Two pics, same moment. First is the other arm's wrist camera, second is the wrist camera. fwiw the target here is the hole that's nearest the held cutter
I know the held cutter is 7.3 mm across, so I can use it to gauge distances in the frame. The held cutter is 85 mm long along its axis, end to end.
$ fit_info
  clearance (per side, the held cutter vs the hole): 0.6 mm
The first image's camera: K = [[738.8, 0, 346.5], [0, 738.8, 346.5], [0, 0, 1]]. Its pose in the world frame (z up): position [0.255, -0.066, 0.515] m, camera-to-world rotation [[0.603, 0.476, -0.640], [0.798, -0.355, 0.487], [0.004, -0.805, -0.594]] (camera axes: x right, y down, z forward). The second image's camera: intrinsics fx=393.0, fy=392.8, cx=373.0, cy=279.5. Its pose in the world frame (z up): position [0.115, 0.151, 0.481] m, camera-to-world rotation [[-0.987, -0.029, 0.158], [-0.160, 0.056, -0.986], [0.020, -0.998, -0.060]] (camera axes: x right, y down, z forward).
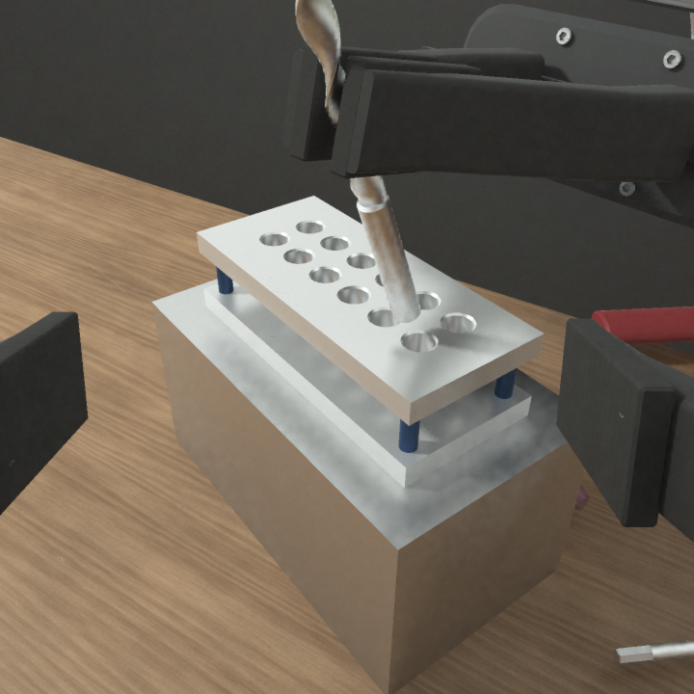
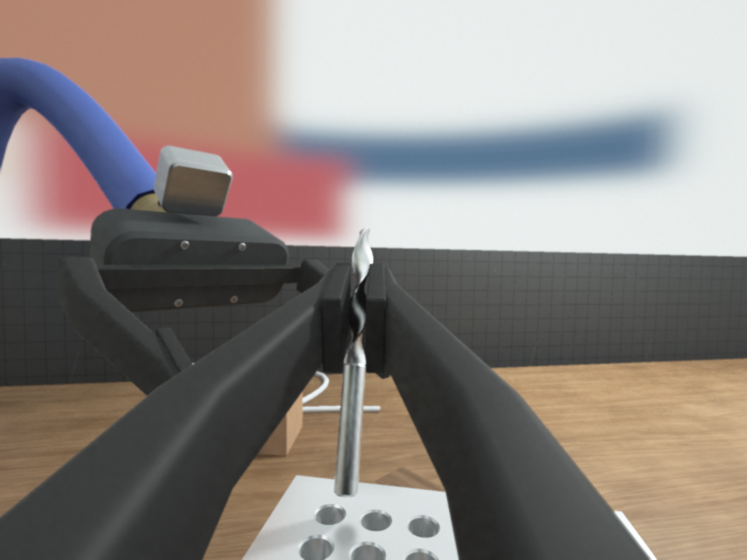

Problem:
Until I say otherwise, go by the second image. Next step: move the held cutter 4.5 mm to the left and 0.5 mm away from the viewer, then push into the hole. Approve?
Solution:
Not yet. Tilt the held cutter's top 4° to the left and 20° toward the viewer, pivoting on its leading end. Then make that move, and push it straight in.
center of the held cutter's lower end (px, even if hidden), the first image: x=407, y=314
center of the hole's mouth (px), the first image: x=419, y=341
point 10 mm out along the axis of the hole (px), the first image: x=421, y=308
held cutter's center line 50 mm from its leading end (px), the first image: x=358, y=153
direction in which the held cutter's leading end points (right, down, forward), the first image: [0.26, 0.63, 0.73]
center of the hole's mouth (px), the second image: x=330, y=514
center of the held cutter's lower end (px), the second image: x=345, y=494
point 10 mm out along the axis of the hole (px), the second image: x=330, y=481
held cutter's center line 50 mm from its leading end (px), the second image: x=357, y=327
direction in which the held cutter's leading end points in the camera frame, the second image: [-0.06, 0.96, -0.29]
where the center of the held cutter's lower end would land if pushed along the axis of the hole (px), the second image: x=345, y=514
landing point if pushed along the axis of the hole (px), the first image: x=406, y=333
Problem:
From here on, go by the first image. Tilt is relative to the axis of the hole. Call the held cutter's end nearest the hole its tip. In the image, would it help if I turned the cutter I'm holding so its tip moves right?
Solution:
No
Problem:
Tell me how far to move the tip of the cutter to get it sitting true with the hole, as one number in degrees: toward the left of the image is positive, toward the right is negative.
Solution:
14°
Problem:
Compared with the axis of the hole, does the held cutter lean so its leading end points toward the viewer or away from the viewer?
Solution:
away
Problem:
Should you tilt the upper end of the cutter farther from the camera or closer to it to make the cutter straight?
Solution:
farther
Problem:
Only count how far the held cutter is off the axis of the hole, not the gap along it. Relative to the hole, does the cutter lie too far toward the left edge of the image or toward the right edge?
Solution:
It lies too far toward the left edge.
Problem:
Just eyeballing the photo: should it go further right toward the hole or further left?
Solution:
It should go further right.
